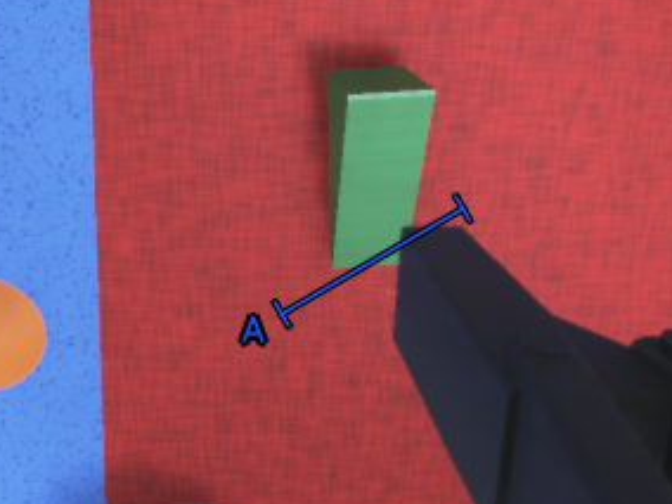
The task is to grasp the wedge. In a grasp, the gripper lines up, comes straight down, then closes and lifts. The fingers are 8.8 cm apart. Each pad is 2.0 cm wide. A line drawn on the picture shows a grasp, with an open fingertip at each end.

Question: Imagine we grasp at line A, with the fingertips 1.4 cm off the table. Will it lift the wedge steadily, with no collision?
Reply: No
